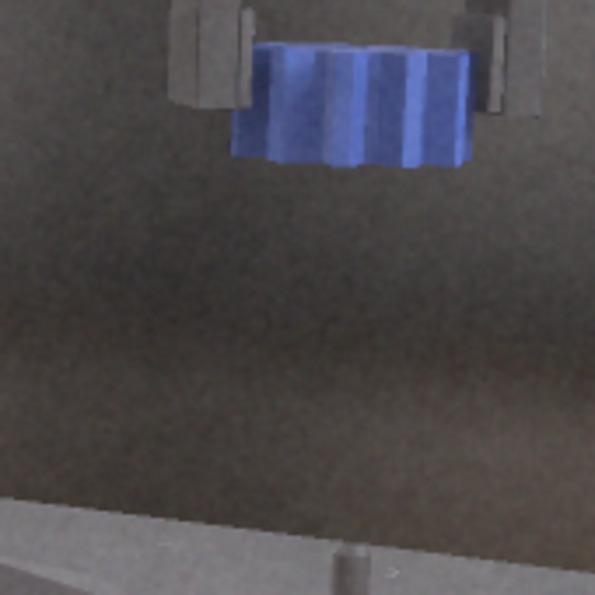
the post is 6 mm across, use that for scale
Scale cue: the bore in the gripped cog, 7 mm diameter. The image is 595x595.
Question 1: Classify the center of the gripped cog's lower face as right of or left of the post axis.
left
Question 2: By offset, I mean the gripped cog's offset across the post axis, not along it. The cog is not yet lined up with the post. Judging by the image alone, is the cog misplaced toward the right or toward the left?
Toward the left
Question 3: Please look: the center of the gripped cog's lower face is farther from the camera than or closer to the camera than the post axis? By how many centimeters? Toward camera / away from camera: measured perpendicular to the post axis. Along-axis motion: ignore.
Hard to tell from this view: probably between 0.10 cm closer and 1.00 cm farther. I'd look again from closer, or from another side.
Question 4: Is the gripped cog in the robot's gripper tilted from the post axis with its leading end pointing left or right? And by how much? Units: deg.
0 degrees
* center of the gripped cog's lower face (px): (349, 157)
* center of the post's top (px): (352, 543)
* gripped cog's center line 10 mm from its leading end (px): (352, 89)
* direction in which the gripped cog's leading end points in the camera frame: [-0.03, 0.98, 0.20]
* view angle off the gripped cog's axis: 86 degrees
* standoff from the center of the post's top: 5.92 cm
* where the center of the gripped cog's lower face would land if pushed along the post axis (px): (329, 542)
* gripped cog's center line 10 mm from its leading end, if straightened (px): (352, 89)
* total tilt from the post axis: 0 degrees
